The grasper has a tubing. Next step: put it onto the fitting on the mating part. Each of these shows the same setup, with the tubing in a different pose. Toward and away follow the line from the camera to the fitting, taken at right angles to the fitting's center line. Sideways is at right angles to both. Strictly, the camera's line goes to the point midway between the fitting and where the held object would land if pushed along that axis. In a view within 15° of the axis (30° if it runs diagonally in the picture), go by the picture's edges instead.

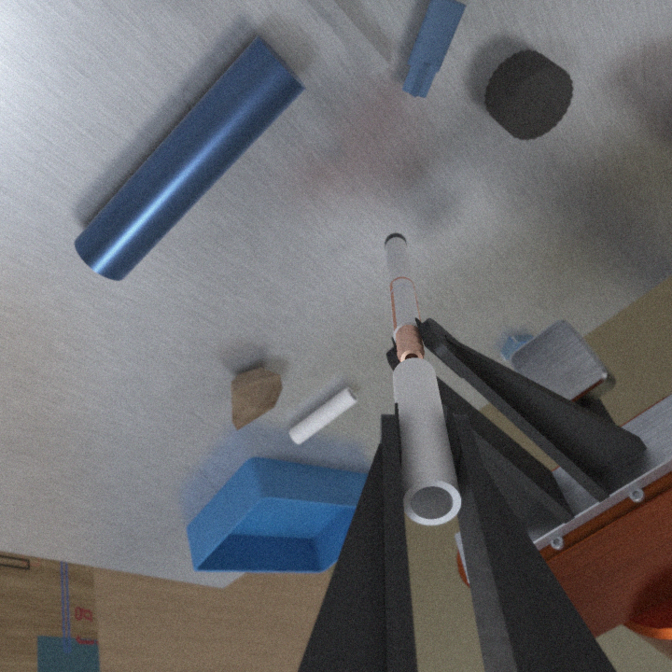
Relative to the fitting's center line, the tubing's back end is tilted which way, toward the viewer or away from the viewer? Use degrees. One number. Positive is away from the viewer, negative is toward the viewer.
0
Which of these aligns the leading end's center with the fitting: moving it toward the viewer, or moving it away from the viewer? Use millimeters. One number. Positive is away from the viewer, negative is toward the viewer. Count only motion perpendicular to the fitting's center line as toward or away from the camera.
0.0

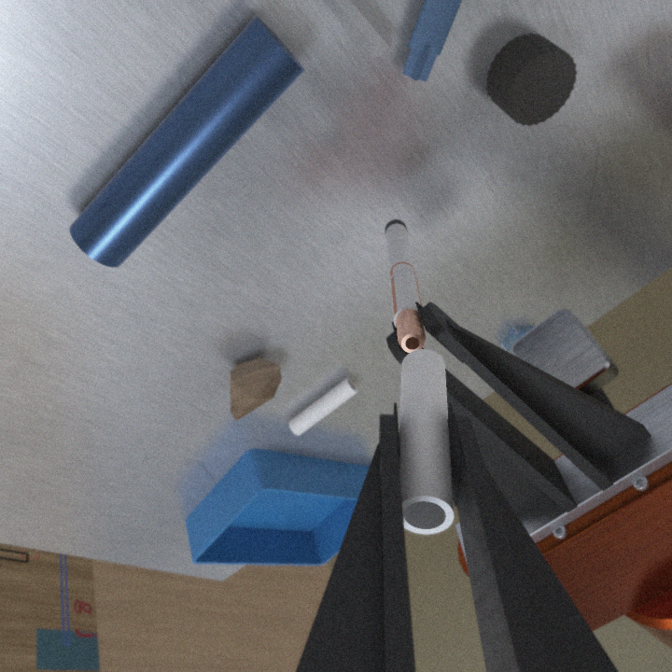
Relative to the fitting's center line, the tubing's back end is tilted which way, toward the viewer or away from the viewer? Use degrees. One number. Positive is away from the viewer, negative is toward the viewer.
7
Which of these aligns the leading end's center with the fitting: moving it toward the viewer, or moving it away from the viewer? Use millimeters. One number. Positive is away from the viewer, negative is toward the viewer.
-2.7

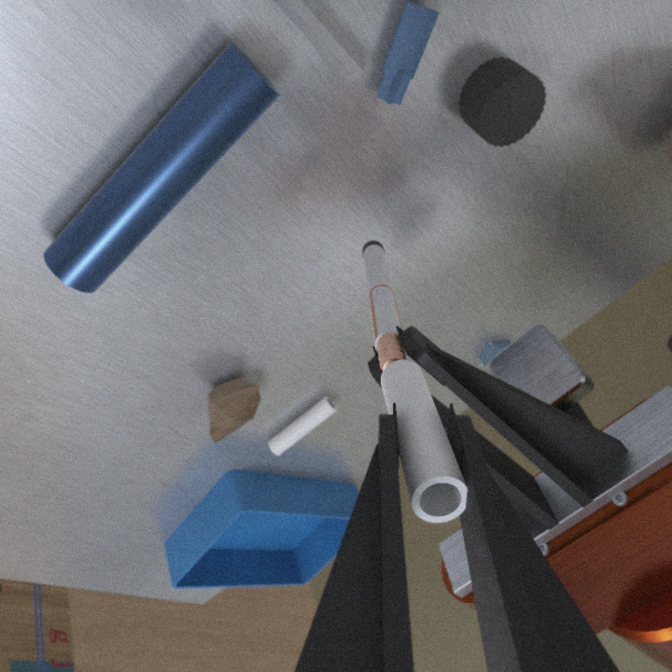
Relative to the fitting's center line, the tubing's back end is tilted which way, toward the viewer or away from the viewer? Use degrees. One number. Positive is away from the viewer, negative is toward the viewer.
0

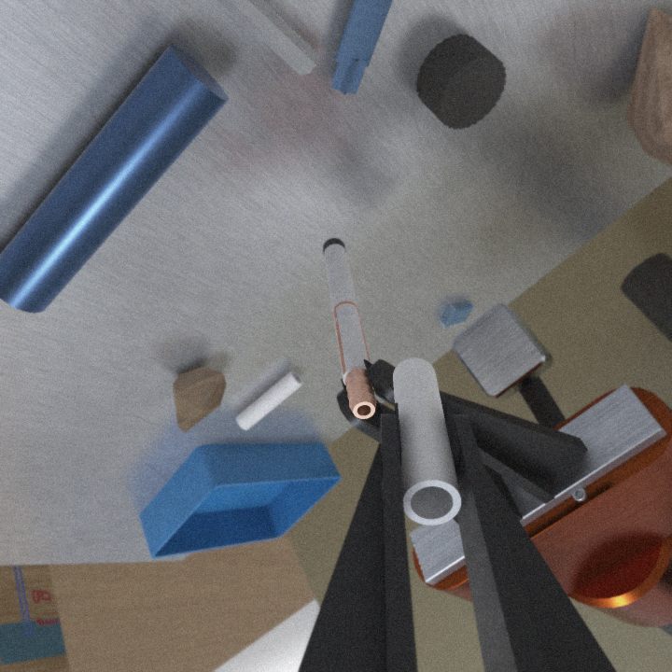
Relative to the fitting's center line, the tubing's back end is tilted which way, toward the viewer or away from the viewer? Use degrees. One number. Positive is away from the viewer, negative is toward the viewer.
-8
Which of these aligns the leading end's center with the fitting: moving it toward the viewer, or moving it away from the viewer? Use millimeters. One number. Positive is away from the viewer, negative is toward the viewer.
8.9

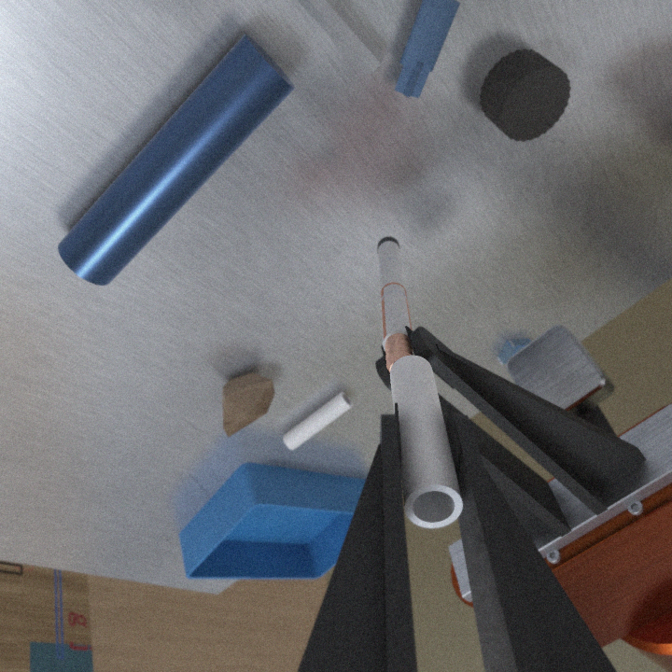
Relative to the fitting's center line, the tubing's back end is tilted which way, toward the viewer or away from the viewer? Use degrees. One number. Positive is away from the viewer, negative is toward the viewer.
2

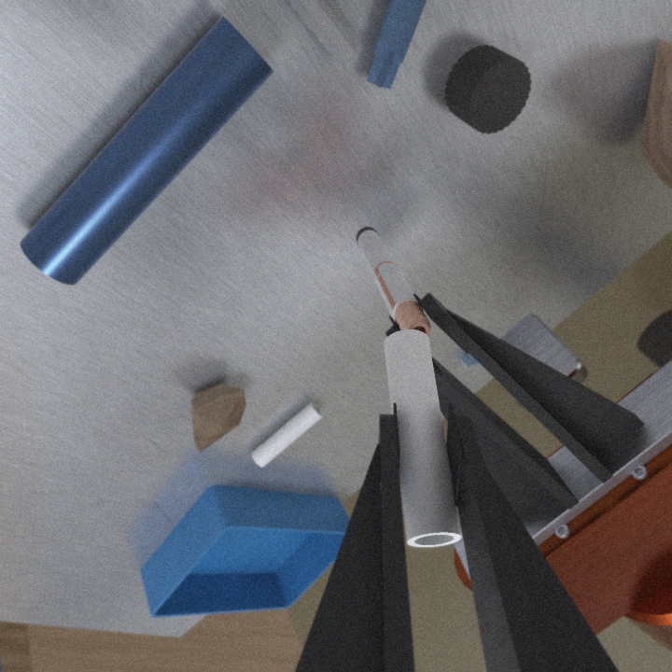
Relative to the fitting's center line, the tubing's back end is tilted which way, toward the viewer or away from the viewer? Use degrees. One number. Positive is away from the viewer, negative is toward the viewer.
31
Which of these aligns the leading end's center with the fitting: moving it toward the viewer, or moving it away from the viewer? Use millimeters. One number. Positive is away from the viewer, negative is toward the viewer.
2.3

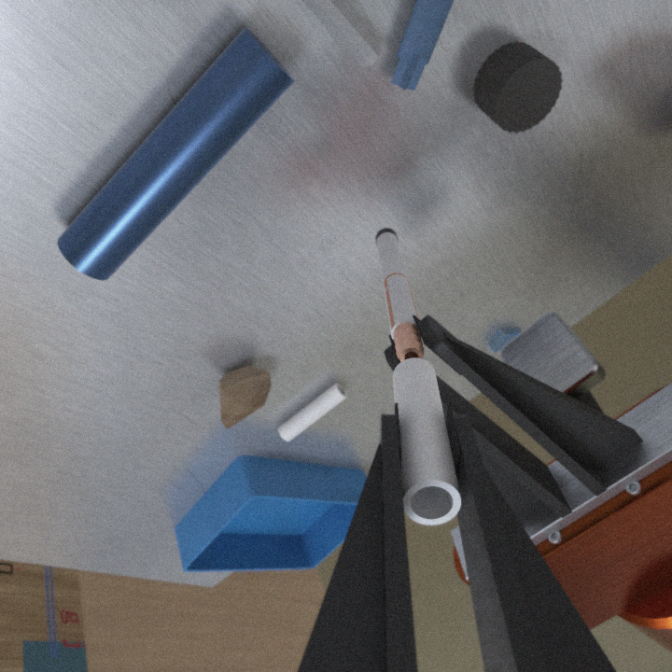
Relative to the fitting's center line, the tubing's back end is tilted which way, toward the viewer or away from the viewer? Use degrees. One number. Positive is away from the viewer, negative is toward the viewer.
-1
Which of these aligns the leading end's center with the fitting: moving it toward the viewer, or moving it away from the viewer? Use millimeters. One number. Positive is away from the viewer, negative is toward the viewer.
-1.6

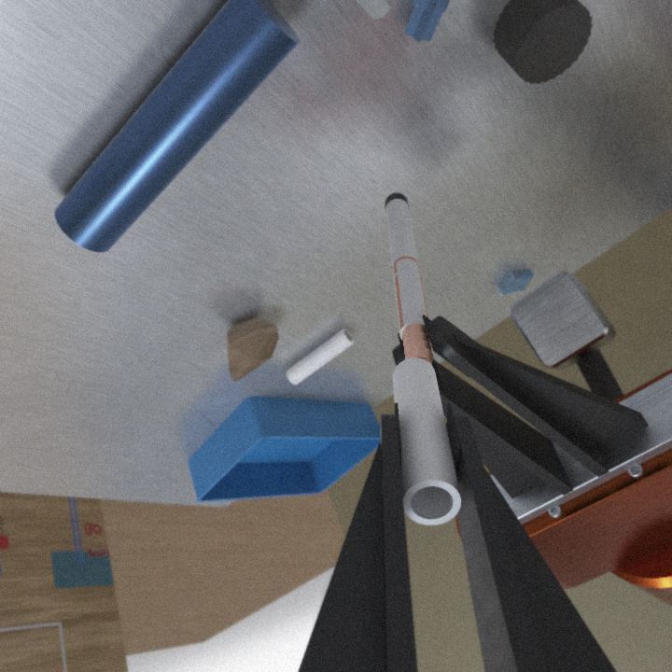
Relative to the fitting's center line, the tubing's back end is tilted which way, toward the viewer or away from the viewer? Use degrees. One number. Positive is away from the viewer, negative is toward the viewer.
-10
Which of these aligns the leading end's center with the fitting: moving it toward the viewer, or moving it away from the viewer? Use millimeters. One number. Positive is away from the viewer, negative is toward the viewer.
0.4
